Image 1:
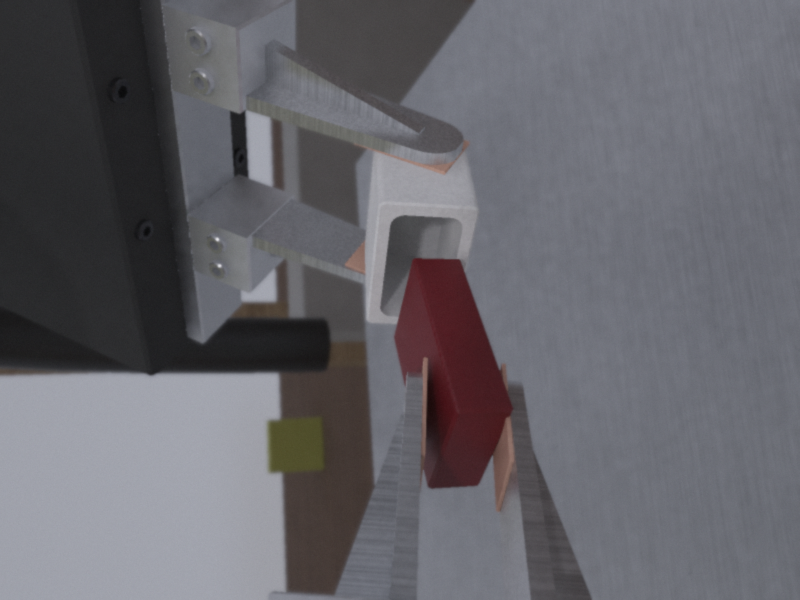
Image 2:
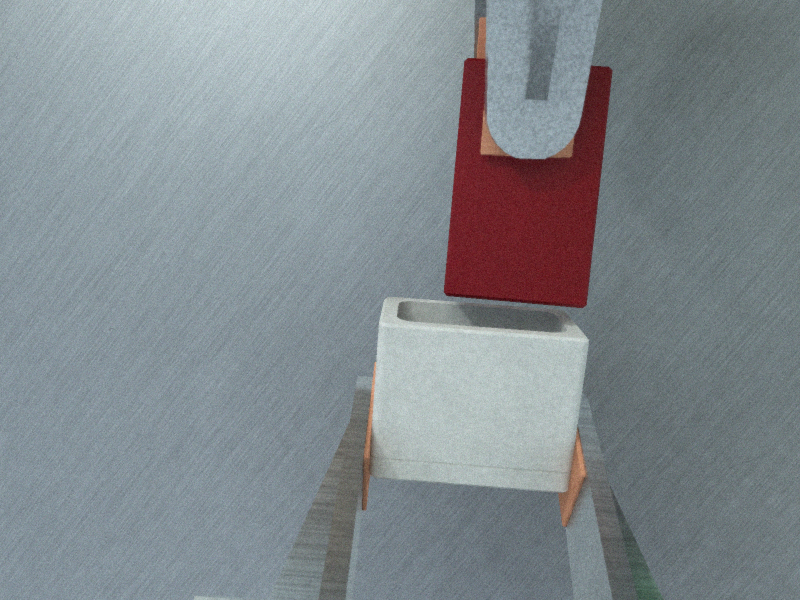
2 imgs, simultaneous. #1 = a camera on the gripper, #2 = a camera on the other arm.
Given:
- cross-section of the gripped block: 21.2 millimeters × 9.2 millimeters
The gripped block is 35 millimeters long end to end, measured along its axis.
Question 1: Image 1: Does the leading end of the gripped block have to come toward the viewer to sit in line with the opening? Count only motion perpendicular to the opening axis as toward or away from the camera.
yes
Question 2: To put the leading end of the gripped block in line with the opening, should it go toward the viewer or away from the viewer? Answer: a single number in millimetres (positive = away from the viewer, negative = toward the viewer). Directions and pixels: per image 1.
-5.2
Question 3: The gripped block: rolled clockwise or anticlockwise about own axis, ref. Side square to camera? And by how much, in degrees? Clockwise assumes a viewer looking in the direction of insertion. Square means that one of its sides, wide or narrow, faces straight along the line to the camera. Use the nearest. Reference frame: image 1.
clockwise, 23 degrees
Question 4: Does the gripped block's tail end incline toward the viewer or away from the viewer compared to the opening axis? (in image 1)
away
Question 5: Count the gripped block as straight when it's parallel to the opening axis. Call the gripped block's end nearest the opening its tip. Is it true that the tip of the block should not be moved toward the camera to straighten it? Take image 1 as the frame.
Yes
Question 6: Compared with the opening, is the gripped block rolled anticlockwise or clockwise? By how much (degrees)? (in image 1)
clockwise, 4 degrees
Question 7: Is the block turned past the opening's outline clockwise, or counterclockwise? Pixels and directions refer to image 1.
clockwise
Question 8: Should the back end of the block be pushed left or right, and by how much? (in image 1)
Left, 7°
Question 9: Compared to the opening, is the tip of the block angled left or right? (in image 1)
Left.
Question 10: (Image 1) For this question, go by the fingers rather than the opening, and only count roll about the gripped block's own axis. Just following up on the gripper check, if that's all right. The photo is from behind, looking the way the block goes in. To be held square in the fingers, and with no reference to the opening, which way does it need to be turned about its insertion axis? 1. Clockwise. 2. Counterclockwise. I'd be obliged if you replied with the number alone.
2
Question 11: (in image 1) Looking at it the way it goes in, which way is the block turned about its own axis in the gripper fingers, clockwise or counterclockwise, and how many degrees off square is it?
7° clockwise
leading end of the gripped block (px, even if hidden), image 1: (425, 299)
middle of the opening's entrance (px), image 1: (419, 270)
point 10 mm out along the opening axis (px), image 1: (423, 306)
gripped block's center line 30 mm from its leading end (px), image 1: (461, 427)
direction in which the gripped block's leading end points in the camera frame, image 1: [-0.17, -0.69, 0.70]
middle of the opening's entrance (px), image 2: (479, 315)
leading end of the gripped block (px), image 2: (512, 299)
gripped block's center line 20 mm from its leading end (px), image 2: (525, 168)
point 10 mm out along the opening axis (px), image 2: (486, 251)
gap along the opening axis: 2.6 mm
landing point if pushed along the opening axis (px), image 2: (510, 315)
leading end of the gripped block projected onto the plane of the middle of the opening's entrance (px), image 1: (424, 289)
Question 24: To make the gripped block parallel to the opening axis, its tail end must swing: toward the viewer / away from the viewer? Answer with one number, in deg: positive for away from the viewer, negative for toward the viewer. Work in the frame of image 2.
-7
